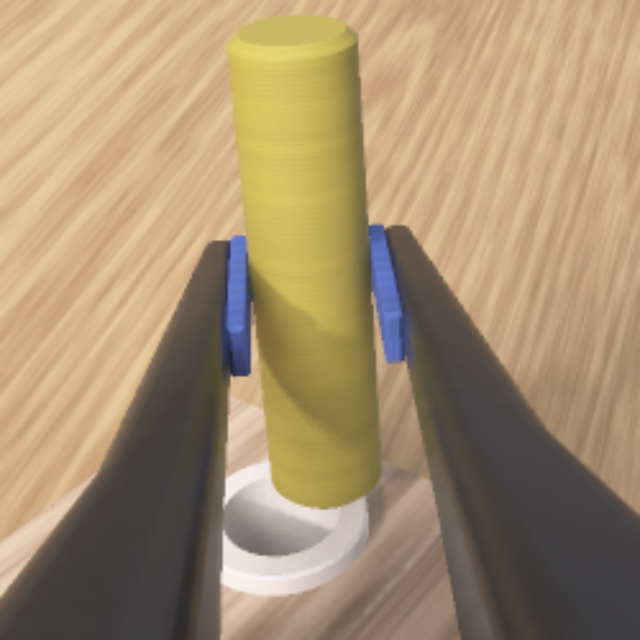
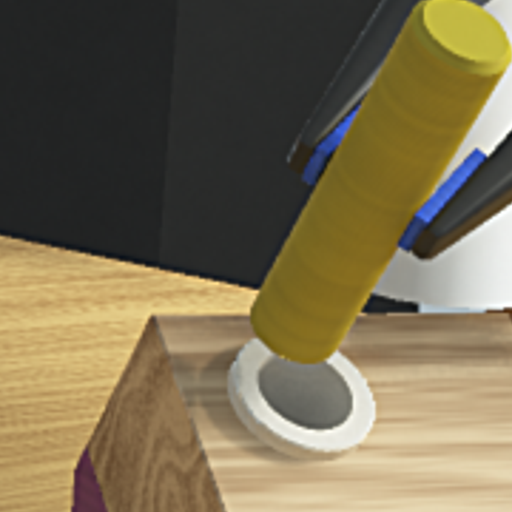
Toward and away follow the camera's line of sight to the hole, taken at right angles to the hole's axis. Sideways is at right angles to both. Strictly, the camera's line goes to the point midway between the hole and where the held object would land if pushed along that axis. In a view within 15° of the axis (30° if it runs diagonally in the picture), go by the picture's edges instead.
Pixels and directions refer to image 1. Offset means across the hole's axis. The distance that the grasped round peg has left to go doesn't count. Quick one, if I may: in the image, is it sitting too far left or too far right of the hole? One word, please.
right

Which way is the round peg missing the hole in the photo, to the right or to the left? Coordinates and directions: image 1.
It's missing it to the right.

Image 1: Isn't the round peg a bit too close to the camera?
Yes
